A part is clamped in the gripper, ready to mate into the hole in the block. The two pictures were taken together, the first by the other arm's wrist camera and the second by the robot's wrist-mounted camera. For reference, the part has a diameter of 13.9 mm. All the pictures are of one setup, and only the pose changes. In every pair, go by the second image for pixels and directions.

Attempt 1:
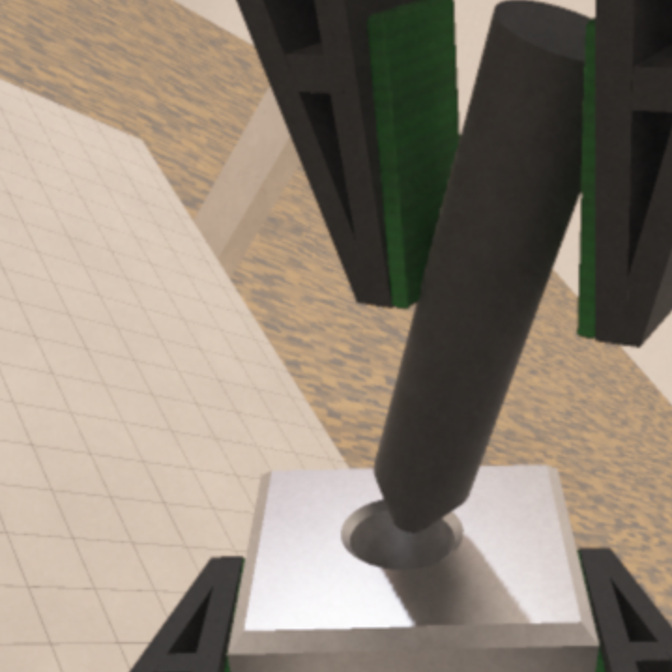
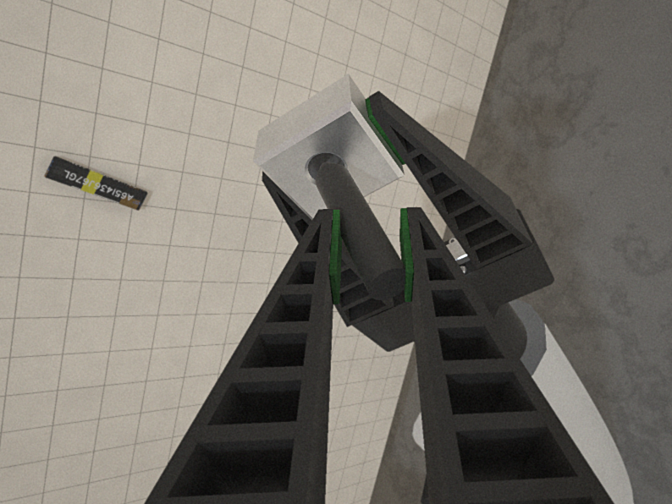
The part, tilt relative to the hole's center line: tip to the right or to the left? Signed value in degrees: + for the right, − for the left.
-16.3

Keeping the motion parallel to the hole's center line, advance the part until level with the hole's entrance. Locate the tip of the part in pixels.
(326, 166)

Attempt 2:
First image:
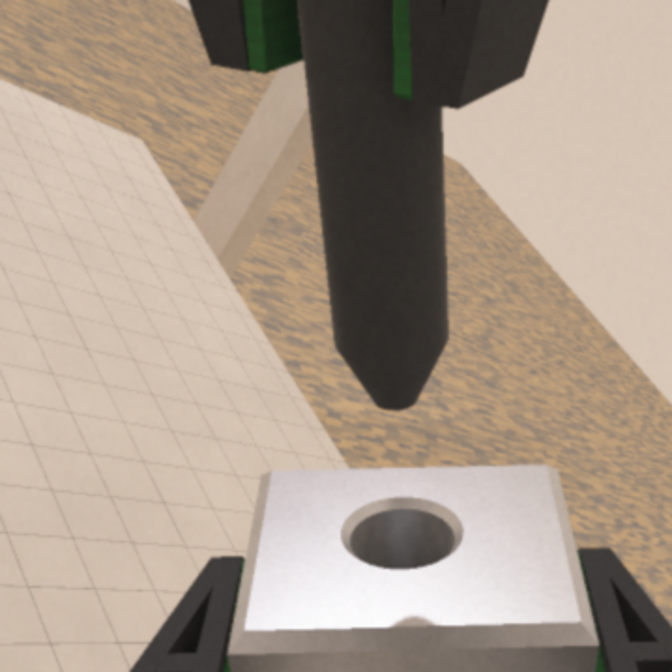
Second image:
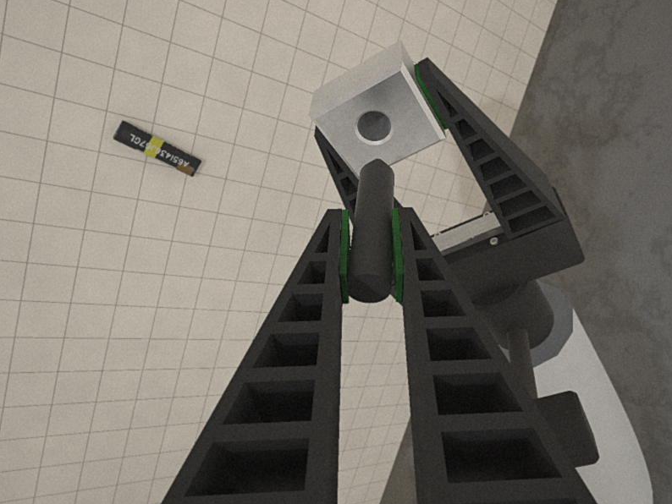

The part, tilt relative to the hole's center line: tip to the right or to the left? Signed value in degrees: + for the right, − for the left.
2.2

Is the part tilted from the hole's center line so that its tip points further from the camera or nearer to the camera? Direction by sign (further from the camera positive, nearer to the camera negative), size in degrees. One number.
0.0

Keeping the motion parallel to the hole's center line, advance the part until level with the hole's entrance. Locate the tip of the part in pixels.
(378, 134)
